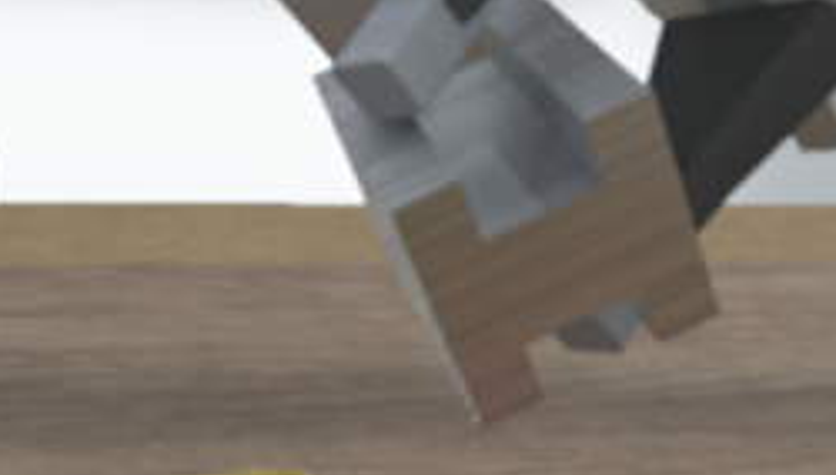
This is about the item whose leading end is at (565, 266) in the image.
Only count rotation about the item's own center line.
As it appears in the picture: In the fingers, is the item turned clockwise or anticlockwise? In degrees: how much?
16° clockwise

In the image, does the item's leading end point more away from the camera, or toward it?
toward

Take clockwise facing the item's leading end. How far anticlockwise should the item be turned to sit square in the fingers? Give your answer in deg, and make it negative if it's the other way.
16

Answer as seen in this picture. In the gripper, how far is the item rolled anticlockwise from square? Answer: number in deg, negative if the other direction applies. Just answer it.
-16

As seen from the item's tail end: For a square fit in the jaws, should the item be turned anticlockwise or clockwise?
clockwise
